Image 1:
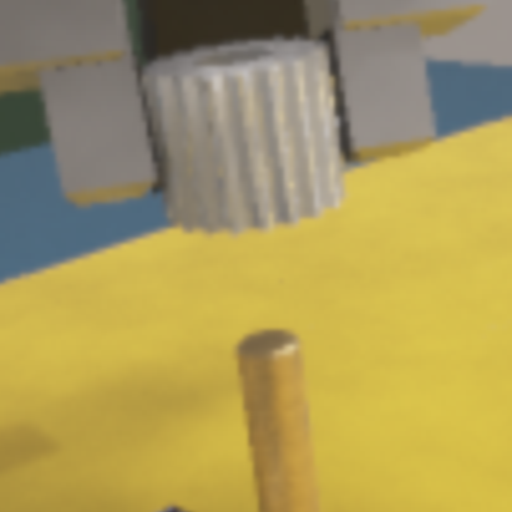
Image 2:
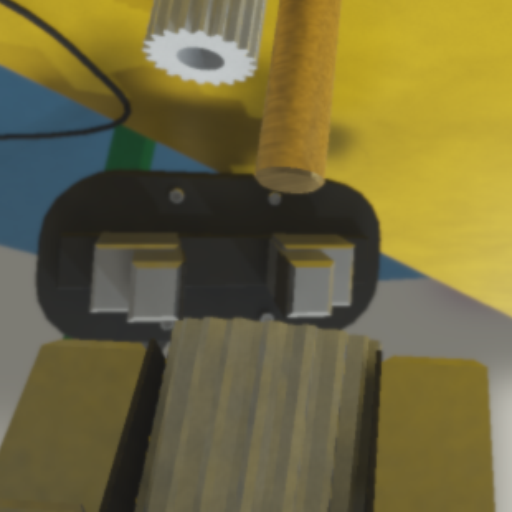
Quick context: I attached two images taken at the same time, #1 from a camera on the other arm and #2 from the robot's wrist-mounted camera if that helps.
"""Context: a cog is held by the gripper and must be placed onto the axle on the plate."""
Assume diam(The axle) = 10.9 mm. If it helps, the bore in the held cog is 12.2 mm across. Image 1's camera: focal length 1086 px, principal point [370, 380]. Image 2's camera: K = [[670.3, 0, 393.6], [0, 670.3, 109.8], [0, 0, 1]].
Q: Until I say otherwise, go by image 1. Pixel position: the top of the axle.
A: [267, 340]
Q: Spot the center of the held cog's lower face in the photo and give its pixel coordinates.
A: [257, 204]
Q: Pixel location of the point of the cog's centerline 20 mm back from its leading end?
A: [235, 76]
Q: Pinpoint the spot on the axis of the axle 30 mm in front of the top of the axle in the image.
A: [244, 163]
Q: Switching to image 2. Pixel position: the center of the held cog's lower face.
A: [279, 334]
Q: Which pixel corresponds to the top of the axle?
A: [289, 183]
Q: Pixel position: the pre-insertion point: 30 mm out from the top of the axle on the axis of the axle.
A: [264, 390]
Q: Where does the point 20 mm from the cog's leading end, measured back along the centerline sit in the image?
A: [255, 499]
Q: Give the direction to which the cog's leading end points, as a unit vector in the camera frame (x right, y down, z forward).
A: [0.08, -0.90, 0.43]
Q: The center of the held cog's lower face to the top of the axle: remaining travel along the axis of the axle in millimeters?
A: 23 mm
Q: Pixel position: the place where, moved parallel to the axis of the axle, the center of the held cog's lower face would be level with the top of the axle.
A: [297, 180]
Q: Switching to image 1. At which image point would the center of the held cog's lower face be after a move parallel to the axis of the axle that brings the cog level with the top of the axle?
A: [274, 335]
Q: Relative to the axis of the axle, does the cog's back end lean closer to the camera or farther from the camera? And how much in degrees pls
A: 0°
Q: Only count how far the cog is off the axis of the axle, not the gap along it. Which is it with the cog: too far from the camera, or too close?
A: Too far from the camera, 2 mm.
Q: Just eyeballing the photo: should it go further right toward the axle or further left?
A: It should go further left.
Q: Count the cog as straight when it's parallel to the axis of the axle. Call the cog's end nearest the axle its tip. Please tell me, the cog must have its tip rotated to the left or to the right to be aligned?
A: To the left.
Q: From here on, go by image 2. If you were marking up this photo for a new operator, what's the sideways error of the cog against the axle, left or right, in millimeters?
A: Right, 1 mm
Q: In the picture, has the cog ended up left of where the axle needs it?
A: No
